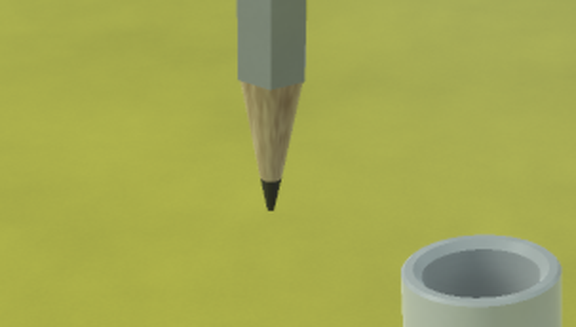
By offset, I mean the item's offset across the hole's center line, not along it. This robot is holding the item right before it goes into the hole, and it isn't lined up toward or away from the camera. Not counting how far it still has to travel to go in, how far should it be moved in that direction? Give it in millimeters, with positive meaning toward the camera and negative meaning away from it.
+19 mm
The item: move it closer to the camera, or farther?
Closer
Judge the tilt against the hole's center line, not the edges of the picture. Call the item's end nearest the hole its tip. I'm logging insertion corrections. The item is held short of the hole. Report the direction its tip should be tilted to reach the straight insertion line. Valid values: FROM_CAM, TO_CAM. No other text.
TO_CAM
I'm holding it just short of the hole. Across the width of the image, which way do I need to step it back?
To the right.
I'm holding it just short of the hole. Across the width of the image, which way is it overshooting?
To the left.
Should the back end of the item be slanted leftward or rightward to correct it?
It should be slanted leftward.
